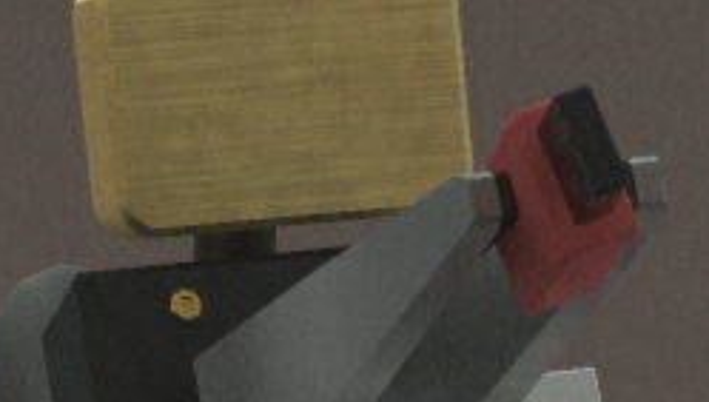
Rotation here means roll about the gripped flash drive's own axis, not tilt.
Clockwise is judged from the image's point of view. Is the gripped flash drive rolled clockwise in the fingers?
no
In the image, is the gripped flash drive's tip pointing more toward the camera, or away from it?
toward
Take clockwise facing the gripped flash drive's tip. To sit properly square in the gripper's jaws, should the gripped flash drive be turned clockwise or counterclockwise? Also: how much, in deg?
clockwise, 12.0°
